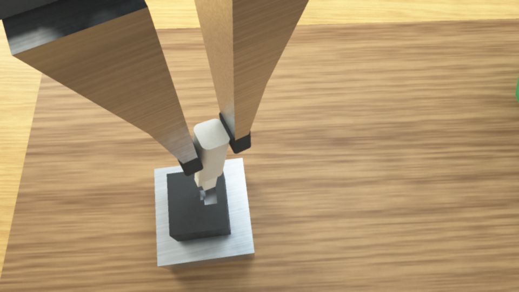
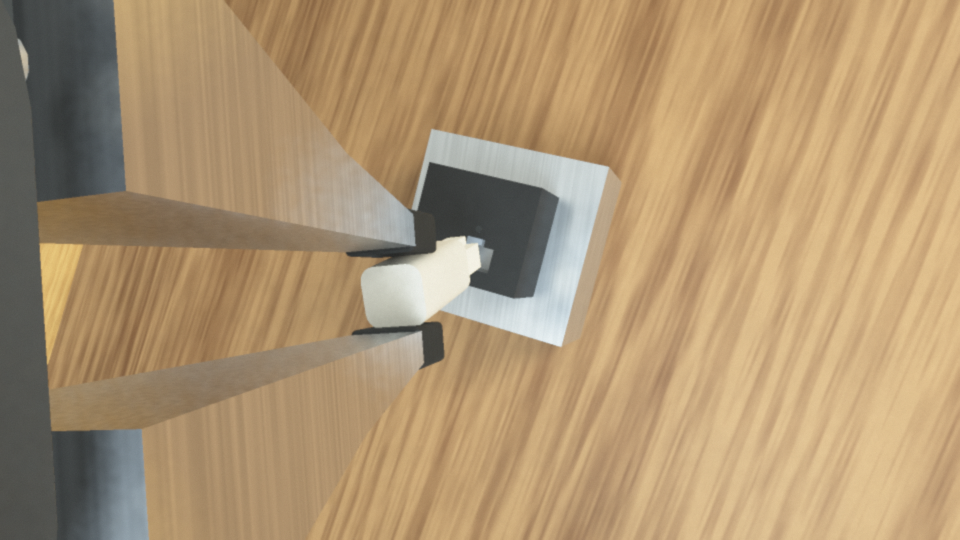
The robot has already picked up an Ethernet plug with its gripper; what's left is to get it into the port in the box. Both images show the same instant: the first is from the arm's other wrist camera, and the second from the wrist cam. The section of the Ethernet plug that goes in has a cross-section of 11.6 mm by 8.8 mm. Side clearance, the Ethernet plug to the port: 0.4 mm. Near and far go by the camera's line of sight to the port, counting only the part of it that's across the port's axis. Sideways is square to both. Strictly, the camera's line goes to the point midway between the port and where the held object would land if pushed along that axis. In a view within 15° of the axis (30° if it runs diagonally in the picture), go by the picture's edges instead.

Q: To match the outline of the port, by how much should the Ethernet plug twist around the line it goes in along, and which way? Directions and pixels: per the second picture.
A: Clockwise, 19°.
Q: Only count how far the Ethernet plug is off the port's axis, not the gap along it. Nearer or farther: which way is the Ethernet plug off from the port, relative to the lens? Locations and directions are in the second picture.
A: Nearer
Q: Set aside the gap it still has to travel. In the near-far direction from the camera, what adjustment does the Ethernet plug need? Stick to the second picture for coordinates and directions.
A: Move it farther from the camera.
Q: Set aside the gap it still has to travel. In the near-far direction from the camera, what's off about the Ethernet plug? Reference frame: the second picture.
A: It's too near the camera.
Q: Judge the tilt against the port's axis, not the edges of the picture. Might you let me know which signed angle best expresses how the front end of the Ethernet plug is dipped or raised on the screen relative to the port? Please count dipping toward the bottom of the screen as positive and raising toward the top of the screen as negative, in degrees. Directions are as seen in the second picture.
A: -12°
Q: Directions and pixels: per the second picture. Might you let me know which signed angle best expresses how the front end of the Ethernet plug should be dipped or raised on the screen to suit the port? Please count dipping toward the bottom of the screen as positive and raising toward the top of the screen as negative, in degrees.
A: +12°
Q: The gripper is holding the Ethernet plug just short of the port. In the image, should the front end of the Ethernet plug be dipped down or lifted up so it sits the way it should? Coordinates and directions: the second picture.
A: down
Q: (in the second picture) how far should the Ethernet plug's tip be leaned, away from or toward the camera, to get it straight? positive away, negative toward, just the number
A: -5°
